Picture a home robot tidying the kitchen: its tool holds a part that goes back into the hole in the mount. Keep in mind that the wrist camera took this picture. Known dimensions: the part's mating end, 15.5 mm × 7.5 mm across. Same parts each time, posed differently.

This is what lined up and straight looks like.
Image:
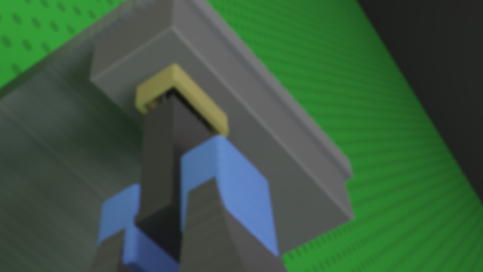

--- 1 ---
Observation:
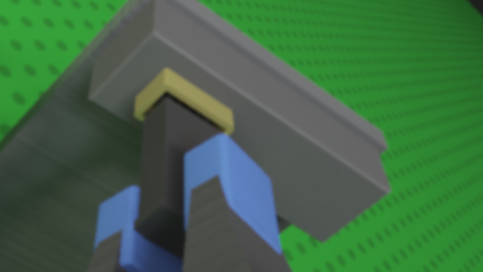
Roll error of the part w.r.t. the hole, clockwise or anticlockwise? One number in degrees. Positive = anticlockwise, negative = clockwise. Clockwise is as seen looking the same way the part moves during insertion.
0.0
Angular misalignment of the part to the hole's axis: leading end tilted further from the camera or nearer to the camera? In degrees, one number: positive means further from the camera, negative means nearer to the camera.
0.0
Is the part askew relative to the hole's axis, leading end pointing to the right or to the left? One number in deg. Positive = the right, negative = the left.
0.0
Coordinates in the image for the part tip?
(184, 126)
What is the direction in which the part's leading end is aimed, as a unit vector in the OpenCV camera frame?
[0.00, -0.48, 0.88]

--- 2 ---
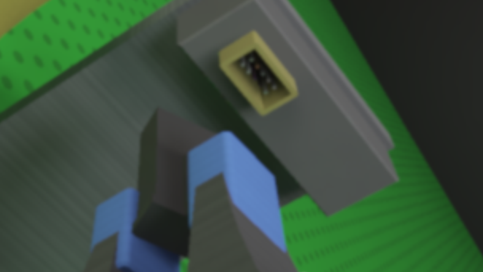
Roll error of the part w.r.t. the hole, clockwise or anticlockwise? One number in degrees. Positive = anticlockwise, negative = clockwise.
24.5
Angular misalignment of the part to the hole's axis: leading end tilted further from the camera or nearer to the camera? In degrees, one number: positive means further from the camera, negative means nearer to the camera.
3.3
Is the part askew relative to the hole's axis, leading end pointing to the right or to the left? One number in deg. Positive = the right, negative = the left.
-0.9
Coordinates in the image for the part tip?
(182, 134)
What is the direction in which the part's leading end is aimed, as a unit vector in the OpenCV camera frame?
[-0.01, -0.39, 0.92]

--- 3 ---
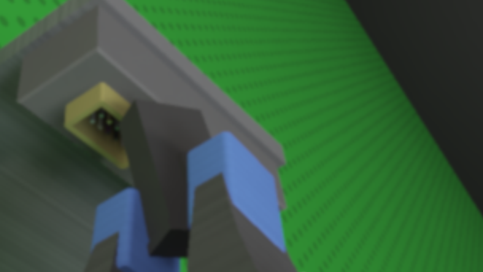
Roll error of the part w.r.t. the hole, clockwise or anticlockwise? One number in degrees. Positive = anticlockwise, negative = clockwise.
23.5
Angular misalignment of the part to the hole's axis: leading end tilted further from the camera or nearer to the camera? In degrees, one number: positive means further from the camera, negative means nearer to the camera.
-4.7
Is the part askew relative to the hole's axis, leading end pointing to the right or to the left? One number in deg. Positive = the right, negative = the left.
-10.7
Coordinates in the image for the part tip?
(159, 115)
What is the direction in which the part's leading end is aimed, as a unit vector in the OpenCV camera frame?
[-0.26, -0.62, 0.74]

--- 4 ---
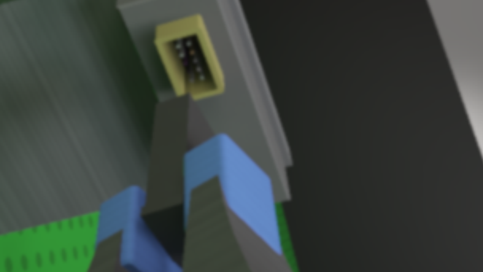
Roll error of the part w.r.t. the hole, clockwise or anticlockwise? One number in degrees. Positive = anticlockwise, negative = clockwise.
7.6
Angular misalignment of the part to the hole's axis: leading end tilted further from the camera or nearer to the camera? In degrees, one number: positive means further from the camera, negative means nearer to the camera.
-1.4
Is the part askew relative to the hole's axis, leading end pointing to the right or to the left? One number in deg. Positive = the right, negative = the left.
2.7
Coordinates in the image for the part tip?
(189, 123)
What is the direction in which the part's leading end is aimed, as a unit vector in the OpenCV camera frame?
[0.05, -0.51, 0.86]

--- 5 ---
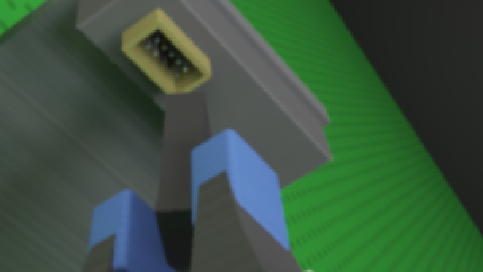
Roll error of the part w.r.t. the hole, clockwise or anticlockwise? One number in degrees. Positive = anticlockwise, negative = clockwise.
-30.3
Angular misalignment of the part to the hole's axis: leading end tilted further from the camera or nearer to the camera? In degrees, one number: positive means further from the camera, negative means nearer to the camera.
-4.0
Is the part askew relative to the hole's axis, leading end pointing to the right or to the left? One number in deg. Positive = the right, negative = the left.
6.0
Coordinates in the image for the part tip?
(190, 119)
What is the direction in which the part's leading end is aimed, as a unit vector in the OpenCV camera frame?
[0.05, -0.55, 0.83]

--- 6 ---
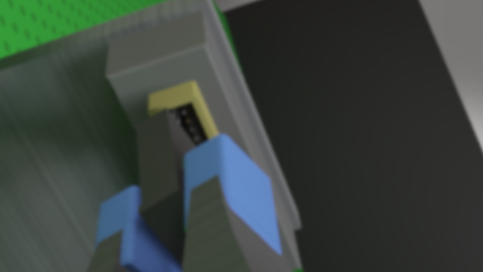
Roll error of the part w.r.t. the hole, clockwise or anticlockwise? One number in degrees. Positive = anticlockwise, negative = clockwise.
11.6
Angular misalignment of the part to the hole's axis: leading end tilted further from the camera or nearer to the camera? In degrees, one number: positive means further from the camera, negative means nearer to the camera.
7.6
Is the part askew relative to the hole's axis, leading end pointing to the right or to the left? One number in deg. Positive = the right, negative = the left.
-4.3
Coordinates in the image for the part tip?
(171, 142)
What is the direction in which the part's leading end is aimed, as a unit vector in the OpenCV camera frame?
[-0.09, -0.32, 0.94]
